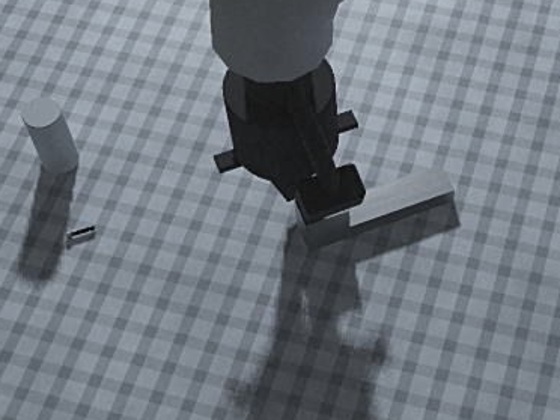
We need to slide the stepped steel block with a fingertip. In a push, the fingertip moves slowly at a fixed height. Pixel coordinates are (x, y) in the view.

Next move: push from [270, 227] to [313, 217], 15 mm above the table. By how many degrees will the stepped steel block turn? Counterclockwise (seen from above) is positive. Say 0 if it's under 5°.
0
